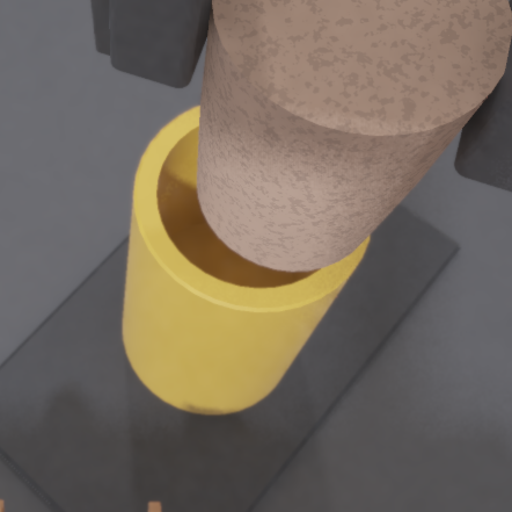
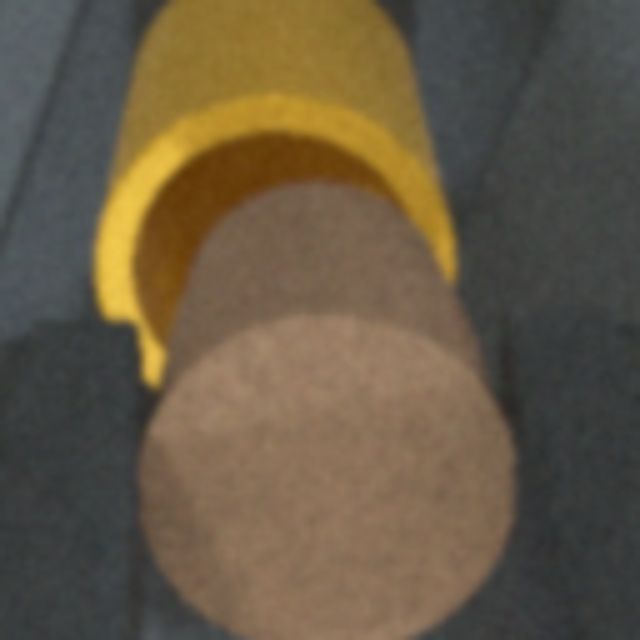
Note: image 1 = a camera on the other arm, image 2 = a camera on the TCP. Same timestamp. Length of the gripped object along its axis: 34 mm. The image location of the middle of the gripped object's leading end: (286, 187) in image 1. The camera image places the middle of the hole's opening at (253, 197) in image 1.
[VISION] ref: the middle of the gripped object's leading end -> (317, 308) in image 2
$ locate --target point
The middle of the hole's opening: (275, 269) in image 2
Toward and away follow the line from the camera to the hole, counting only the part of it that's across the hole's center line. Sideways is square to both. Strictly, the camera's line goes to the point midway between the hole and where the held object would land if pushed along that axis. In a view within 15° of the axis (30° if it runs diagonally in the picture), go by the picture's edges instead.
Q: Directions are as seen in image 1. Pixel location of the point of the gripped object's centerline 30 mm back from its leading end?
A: (349, 33)
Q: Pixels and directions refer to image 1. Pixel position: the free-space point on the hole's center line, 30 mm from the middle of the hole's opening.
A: (301, 58)
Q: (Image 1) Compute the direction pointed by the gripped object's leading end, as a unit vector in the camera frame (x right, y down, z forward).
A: [0.00, 0.47, 0.88]
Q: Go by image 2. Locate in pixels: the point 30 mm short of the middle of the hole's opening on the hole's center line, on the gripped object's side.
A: (277, 415)
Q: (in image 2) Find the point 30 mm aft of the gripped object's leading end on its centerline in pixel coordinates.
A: (326, 466)
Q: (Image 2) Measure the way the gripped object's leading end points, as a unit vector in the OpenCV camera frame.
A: [0.01, -0.40, 0.91]
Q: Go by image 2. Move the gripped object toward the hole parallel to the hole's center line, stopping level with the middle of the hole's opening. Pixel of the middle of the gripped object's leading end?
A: (315, 278)
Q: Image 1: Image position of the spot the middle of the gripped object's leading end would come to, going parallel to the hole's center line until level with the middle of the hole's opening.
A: (276, 211)
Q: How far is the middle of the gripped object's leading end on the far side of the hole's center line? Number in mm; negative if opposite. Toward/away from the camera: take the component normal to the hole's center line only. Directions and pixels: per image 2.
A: 1
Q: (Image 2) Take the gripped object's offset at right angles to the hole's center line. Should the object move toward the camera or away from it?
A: toward
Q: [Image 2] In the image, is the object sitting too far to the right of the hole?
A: Yes
